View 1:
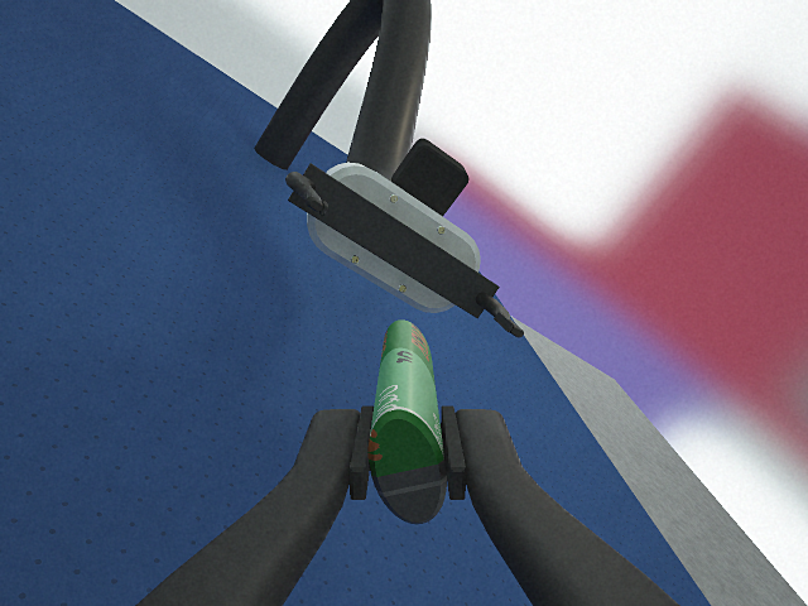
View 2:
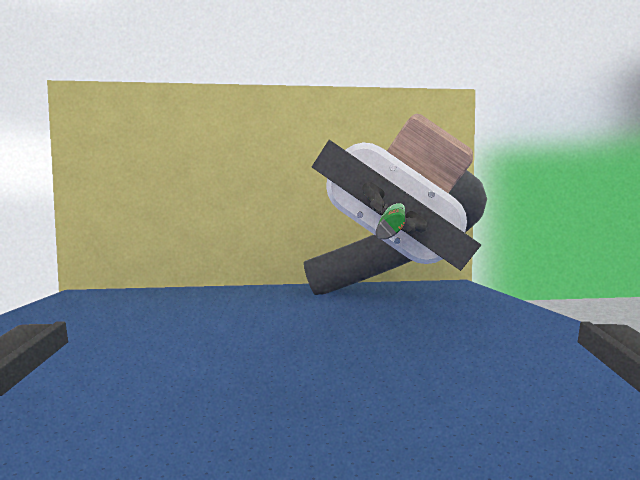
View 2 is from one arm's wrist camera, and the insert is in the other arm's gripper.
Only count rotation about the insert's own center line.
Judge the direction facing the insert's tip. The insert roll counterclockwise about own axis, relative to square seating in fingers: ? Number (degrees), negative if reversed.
-13

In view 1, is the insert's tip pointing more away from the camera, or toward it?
Away

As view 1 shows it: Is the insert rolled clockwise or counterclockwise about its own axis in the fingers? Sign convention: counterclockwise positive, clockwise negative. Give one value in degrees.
+13

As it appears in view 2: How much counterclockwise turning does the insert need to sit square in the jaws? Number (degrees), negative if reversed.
+13

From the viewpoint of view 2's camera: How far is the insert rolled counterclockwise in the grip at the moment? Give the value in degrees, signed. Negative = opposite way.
-13
